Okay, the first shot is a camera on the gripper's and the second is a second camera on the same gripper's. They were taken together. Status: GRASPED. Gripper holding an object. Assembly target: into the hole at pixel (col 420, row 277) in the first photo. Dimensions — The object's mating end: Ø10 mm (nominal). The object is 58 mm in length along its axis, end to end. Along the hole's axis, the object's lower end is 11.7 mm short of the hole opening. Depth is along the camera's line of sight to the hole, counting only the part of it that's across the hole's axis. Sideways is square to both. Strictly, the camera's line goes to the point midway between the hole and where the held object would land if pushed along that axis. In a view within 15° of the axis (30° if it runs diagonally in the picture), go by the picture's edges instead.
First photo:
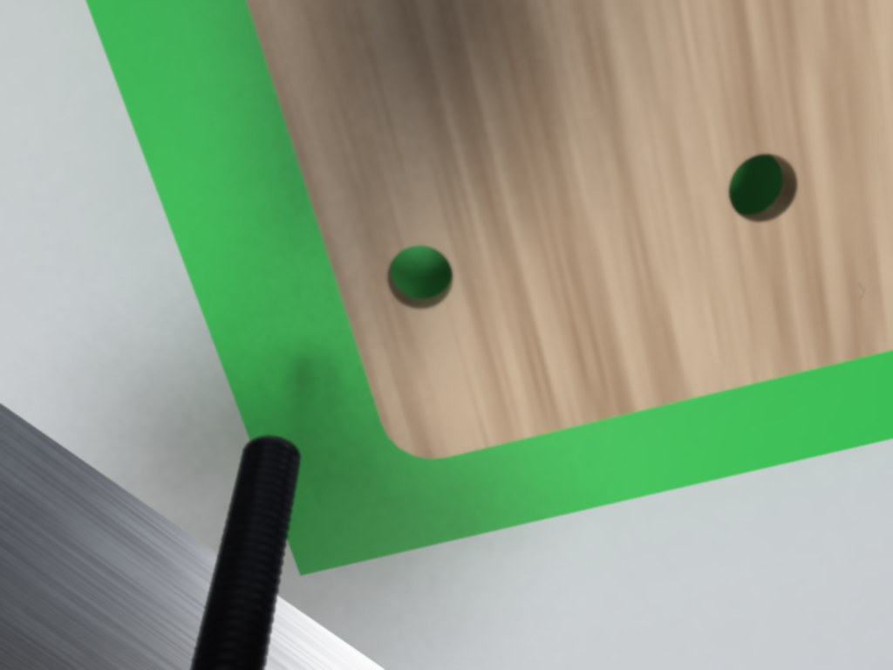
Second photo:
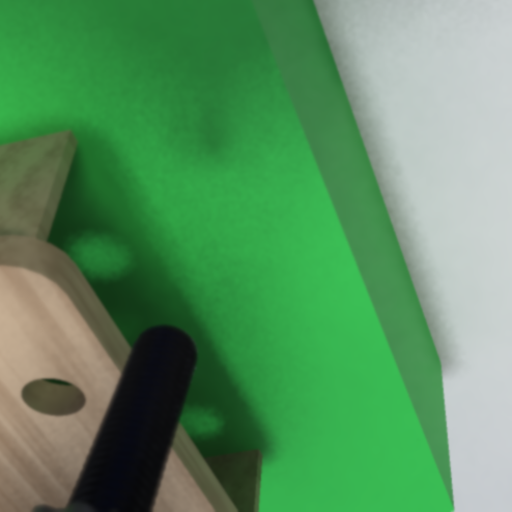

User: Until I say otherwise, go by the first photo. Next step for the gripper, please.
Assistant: Swing the object's tail end 8.4 degrees left and 19.3 degrees towards the camera, pivoting on its leading end. Move the object 0.013 m right and 0.035 m towards the camera. Then guide it straight in.
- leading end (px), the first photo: (272, 454)
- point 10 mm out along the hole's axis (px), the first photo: (417, 292)
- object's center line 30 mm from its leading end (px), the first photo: (239, 611)
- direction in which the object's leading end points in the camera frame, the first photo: [-0.01, -0.62, 0.78]
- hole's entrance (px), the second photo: (53, 397)
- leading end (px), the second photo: (166, 351)
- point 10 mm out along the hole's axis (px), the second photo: (40, 447)
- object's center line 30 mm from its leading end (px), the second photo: (118, 484)
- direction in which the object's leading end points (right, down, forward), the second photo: [0.01, -0.31, 0.95]
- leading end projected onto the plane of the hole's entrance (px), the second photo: (176, 292)
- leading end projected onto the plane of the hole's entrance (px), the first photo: (285, 425)
